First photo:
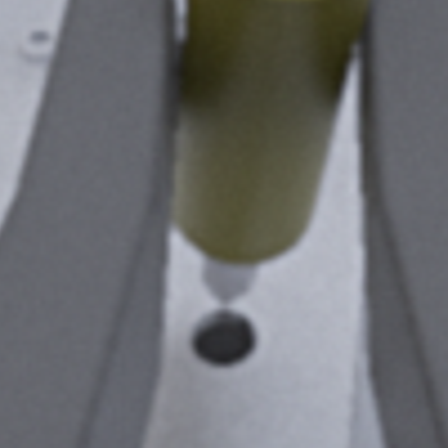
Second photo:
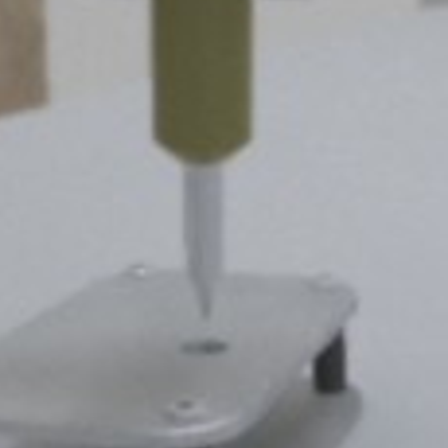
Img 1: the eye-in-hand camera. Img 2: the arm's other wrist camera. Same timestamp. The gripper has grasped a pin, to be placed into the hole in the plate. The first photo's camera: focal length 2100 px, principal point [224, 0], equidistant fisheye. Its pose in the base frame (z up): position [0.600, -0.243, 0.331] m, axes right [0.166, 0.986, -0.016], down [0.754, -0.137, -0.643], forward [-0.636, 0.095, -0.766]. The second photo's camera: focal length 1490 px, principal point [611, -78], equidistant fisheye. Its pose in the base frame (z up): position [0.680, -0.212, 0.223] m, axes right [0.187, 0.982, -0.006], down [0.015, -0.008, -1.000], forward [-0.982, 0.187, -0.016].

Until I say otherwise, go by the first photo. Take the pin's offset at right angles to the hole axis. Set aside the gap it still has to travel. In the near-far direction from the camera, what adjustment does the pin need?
Move it nearer the camera.

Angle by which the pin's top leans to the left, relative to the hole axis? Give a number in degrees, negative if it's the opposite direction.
-4.0

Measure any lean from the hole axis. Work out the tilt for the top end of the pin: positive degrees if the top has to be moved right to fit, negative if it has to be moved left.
-4.0°

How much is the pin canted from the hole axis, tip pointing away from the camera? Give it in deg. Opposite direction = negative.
11.2
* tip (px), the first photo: [223, 302]
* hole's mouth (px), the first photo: [223, 338]
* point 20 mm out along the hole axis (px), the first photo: [220, 212]
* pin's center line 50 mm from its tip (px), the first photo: [268, 39]
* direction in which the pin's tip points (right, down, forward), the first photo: [-0.06, 0.48, 0.87]
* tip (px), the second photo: [206, 318]
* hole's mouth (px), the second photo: [204, 347]
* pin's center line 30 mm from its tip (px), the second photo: [201, 85]
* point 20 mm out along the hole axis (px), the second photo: [195, 186]
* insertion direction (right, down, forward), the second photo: [0.01, 1.00, 0.02]
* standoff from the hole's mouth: 3.3 mm
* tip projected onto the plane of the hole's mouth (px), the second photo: [207, 344]
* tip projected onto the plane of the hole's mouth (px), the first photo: [224, 322]

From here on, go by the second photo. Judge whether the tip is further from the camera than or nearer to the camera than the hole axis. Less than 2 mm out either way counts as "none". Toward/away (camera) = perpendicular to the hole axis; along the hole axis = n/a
none
